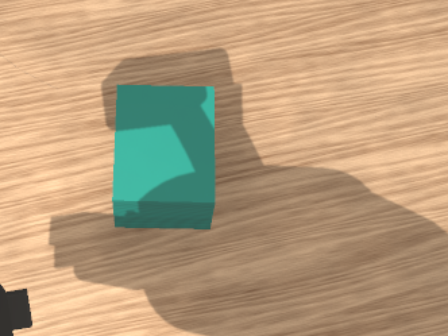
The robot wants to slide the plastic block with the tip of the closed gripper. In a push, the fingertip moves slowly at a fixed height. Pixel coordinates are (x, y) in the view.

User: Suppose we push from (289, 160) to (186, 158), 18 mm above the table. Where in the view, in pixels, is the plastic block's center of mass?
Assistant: (164, 157)

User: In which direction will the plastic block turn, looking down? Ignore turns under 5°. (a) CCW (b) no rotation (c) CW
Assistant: b
